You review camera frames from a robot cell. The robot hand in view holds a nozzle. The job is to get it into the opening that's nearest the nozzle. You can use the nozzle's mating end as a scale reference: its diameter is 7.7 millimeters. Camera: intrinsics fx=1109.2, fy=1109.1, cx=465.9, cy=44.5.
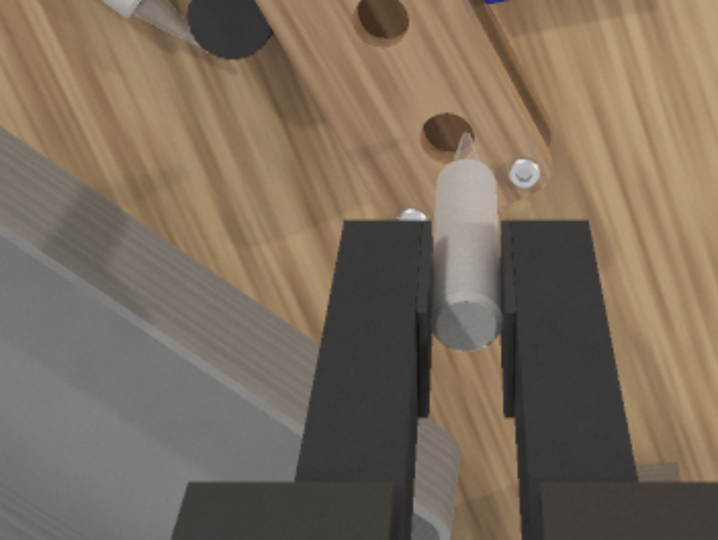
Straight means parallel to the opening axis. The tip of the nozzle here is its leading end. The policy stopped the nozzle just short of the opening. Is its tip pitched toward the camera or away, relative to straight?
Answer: Its tip is pitched toward the camera.

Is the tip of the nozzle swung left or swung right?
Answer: It's swung left.

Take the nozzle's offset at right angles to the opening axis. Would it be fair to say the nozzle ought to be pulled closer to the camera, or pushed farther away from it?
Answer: pushed

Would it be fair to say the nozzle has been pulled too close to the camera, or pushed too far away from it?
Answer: pulled

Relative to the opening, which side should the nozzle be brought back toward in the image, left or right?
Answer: Left

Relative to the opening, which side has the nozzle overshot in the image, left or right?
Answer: Right
